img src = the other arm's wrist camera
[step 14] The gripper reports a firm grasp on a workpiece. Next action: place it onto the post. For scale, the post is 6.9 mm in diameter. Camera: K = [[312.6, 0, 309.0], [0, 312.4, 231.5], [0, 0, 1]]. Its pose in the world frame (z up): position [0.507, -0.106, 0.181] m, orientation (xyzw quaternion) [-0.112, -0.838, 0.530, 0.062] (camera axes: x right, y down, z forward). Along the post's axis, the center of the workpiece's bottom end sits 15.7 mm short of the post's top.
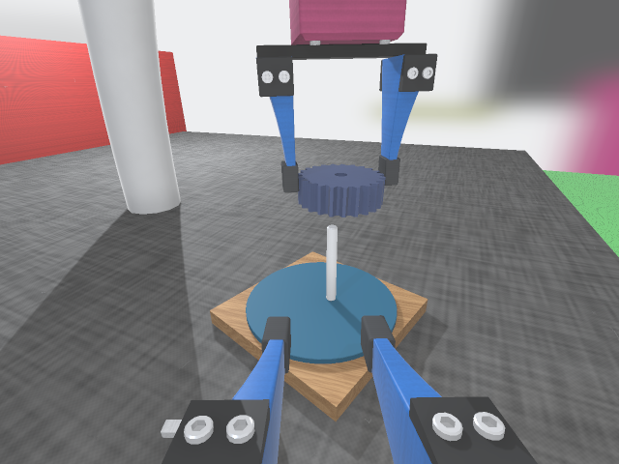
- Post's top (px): (332, 226)
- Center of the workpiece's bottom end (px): (339, 201)
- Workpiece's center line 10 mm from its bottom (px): (340, 185)
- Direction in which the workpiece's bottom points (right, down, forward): [0.00, 0.90, 0.44]
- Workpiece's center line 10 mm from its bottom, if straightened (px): (340, 185)
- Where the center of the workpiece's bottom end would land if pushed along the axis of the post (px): (339, 223)

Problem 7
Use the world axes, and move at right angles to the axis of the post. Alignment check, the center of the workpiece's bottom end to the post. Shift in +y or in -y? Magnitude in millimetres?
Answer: 3.1 mm +y

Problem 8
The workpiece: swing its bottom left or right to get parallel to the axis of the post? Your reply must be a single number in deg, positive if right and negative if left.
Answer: 1.0

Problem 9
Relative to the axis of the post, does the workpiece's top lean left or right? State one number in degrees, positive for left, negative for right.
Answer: -1.0

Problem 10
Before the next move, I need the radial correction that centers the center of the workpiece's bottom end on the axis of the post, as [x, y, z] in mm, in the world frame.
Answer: [5.7, 3.1, 0.0]

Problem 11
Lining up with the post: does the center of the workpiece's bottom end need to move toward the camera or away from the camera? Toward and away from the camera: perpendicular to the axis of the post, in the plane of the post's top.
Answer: Toward

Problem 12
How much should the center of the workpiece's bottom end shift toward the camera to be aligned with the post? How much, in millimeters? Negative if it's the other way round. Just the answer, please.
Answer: 4.8

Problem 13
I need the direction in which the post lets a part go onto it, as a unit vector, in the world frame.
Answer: [0.00, 0.00, -1.00]

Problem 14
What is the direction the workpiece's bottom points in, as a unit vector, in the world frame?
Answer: [0.01, -0.01, -1.00]
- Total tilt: 1.1°
